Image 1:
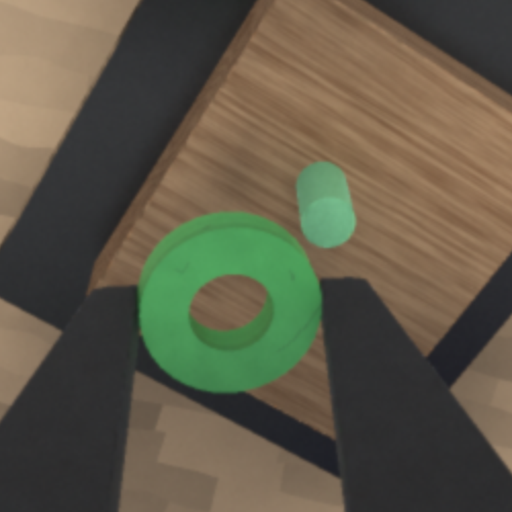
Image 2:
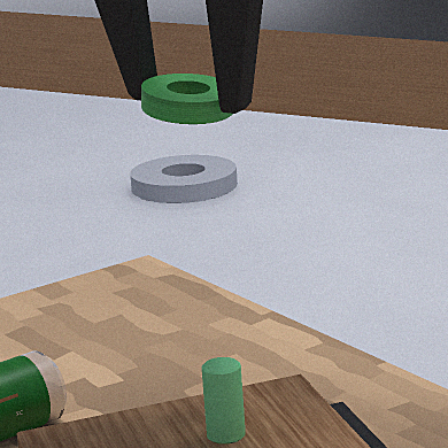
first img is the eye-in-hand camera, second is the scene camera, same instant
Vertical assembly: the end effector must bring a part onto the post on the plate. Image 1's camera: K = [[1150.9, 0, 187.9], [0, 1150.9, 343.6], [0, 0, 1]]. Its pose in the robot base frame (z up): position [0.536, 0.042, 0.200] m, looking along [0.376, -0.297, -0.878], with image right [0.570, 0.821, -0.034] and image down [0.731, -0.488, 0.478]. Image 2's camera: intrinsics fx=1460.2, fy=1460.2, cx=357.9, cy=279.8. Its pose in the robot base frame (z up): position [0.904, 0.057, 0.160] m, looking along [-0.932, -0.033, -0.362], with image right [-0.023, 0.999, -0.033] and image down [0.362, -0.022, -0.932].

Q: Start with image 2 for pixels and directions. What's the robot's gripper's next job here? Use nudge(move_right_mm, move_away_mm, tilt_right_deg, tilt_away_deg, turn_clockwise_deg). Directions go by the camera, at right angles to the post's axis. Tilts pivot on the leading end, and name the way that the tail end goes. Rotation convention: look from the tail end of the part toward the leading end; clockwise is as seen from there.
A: nudge(3.1, -21.1, -6, 4, 0)
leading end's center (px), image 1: (225, 293)
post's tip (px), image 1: (328, 224)
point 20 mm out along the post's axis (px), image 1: (338, 276)
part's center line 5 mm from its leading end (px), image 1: (231, 312)
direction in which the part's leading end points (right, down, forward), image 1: [-0.09, -0.47, 0.88]
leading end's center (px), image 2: (187, 109)
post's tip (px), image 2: (221, 364)
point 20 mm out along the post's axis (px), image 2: (214, 281)
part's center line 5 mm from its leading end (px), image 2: (188, 88)
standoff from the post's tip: 53.6 mm
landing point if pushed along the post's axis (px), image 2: (204, 328)
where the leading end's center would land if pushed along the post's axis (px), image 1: (227, 144)
